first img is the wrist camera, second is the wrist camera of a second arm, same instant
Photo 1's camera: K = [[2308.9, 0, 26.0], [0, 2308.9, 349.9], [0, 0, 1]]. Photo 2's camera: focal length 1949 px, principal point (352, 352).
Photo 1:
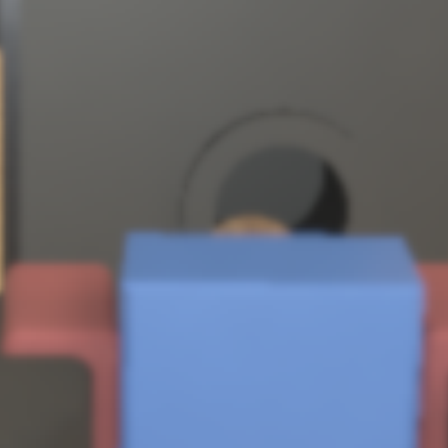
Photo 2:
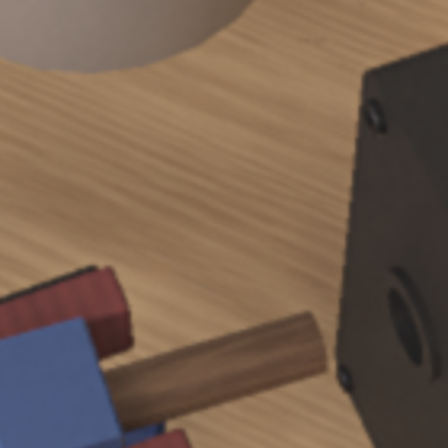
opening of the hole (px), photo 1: (282, 212)
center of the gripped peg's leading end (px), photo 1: (250, 272)
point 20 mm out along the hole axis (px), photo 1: (310, 262)
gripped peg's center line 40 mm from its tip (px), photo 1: (265, 407)
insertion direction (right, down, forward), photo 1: [0.00, -0.25, 0.97]
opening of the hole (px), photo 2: (405, 327)
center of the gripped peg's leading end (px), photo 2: (317, 341)
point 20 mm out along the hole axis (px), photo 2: (268, 378)
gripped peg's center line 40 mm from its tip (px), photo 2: (30, 426)
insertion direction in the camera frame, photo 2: [0.91, -0.34, 0.22]
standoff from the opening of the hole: 11.2 mm
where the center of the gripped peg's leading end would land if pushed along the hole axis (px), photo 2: (392, 313)
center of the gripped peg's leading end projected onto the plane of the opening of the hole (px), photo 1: (237, 243)
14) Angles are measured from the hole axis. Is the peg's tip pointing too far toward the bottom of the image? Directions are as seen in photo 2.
Yes
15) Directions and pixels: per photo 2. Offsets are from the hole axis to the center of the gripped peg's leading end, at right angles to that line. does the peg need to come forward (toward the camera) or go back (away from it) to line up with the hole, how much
forward, 3.9 mm
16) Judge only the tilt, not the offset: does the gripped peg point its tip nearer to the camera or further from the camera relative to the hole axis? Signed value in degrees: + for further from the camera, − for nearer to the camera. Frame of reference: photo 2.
-1
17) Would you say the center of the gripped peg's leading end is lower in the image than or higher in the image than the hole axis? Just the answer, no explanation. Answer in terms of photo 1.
lower
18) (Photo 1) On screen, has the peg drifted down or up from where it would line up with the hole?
Down
